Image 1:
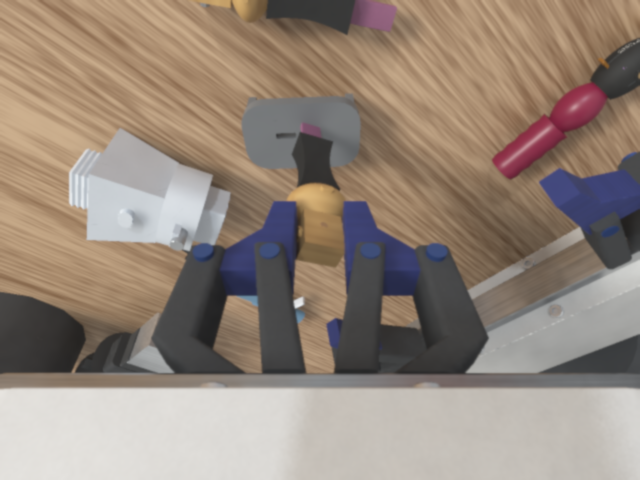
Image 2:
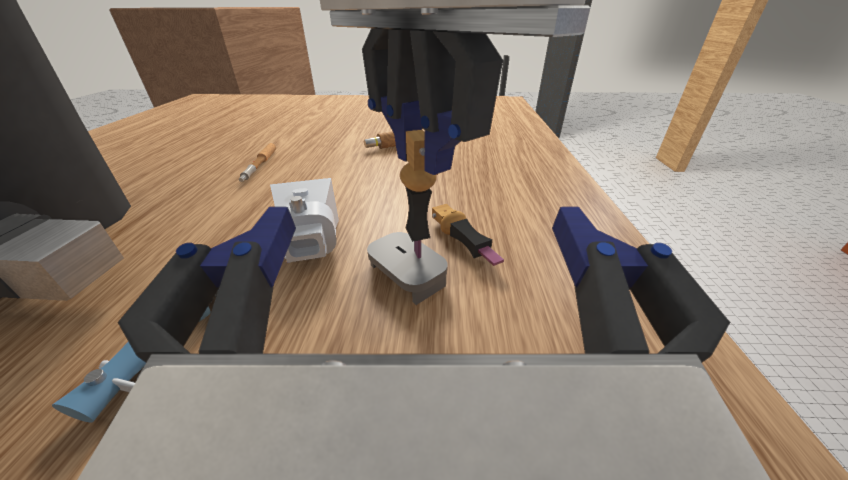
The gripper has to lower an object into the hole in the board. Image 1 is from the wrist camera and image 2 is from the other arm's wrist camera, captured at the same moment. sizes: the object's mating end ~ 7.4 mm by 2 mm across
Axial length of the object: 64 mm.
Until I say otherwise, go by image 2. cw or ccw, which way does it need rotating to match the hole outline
ccw
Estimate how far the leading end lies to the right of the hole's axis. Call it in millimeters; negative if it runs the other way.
+8.7
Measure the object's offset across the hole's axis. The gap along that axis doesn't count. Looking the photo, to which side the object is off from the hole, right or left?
Right
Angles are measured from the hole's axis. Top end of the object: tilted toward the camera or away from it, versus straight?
Toward
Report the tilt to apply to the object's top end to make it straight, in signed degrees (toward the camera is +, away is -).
-3°
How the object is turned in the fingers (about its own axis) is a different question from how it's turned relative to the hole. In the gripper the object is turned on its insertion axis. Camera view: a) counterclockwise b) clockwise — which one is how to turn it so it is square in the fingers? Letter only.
a
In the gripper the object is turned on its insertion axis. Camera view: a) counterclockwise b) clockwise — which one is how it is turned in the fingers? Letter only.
b
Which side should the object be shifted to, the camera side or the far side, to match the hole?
The far side, 5.2 mm.
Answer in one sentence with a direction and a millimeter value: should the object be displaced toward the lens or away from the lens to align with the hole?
It should be displaced 5.2 mm away from the lens.
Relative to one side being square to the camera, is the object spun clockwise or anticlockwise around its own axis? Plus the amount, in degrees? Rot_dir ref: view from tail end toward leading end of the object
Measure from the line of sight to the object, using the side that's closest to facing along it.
Hard to tell from this view: somewhere between 8° anticlockwise and 37° anticlockwise. I'd look again from closer, or from another side.
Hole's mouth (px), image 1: [286, 135]
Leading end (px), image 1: [310, 126]
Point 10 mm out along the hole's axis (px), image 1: [285, 150]
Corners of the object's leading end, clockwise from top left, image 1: [301, 121], [320, 127], [318, 131], [300, 126]
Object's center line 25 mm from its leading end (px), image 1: [313, 166]
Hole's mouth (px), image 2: [401, 249]
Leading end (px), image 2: [417, 254]
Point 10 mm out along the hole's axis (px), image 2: [400, 234]
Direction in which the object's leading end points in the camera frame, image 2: [-0.02, 0.79, 0.62]
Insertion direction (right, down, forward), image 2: [0.00, 0.81, 0.58]
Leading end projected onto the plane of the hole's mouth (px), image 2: [417, 255]
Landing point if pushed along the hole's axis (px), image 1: [310, 126]
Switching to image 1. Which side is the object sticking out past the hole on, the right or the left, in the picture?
right
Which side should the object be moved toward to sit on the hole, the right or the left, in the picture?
left
